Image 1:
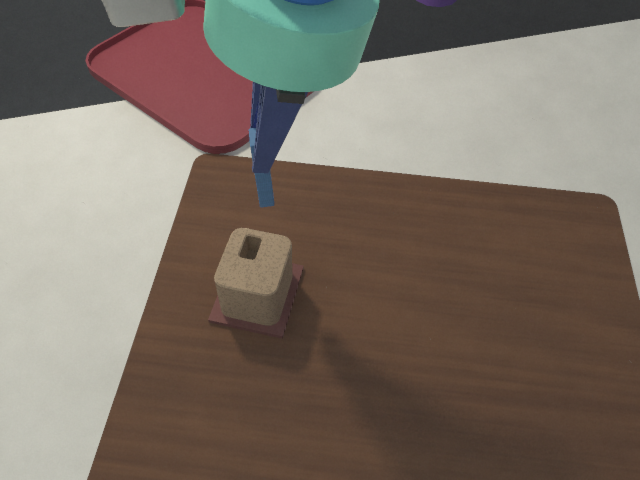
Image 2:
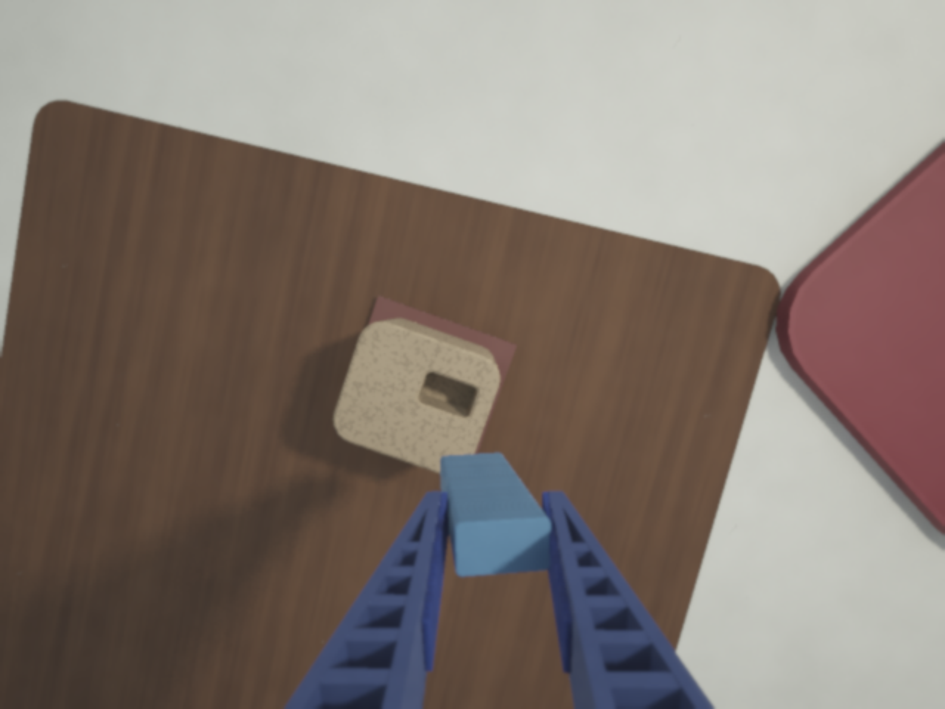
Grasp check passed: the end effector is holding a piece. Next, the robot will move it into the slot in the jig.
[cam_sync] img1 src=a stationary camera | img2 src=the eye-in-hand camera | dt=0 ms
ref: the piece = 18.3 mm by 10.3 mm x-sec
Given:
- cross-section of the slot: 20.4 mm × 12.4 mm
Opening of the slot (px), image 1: (250, 246)
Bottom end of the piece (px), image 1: (266, 197)
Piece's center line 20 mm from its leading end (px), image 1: (263, 176)
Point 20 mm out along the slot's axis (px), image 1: (248, 230)
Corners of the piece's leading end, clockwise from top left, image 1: (258, 189), (272, 188), (274, 206), (259, 207)
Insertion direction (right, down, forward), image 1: [-0.03, 0.59, 0.81]
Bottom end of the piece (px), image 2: (471, 471)
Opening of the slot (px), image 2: (447, 395)
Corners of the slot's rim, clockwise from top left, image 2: (427, 370), (479, 389), (468, 420), (416, 402)
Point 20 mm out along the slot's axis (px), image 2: (444, 406)
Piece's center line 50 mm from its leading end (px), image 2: (500, 539)
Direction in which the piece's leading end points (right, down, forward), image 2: [-0.10, -0.05, 0.99]
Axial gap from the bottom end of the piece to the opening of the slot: 0.044 m
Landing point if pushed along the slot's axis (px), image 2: (472, 433)
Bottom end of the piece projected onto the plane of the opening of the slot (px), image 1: (269, 235)

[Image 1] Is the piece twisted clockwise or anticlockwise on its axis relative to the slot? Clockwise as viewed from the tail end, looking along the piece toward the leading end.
Anticlockwise

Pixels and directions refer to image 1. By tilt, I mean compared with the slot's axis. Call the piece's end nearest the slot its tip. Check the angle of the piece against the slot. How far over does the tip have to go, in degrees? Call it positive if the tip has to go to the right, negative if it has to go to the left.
-3°

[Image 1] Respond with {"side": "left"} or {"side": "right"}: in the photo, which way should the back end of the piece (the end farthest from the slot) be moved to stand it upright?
{"side": "right"}

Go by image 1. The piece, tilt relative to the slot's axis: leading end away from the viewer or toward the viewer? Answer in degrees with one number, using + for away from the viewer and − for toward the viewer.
-7

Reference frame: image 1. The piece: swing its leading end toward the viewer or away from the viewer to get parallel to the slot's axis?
Away

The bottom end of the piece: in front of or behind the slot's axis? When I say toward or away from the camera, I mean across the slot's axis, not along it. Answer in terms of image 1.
Behind

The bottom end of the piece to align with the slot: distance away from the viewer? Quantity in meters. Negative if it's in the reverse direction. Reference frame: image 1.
-0.009

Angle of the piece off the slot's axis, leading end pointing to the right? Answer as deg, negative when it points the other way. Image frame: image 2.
-6

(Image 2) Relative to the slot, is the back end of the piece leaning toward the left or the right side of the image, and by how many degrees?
Toward the right side, 6 degrees

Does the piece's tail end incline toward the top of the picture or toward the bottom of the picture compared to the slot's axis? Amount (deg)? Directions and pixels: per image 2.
Up, 3°

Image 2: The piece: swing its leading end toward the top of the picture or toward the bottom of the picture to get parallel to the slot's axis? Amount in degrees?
Up, 3°
